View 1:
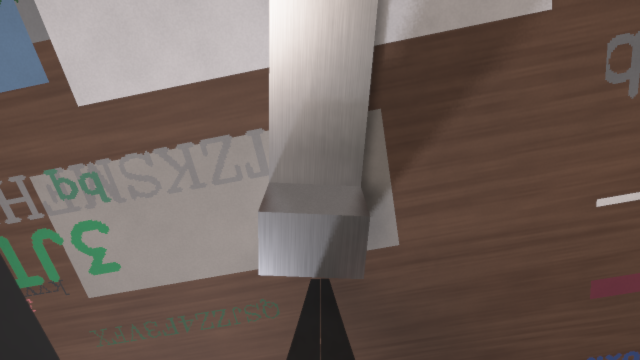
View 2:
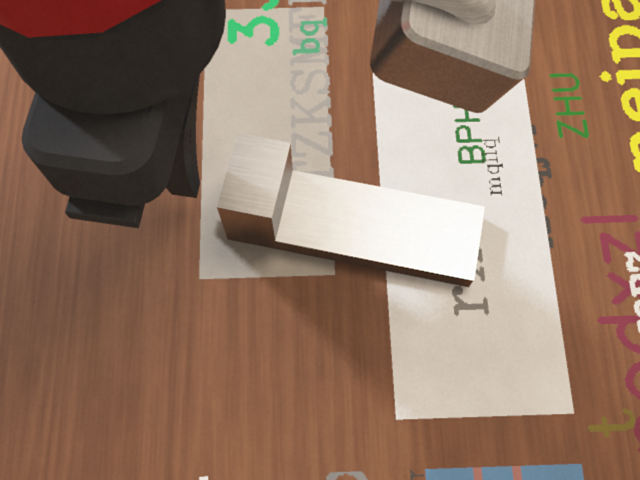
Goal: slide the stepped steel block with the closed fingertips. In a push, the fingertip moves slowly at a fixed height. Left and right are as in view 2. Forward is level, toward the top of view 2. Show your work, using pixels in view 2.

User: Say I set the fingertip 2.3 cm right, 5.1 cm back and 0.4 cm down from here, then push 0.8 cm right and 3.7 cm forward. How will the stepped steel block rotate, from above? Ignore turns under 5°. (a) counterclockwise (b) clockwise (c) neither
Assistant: Center of mass: (322, 211)
Path: (232, 299) to (253, 221)
Looking along the push, its line passes 3.0 cm left of the center of mass.
Pushing on the left turns it clockwise.
Answer: b
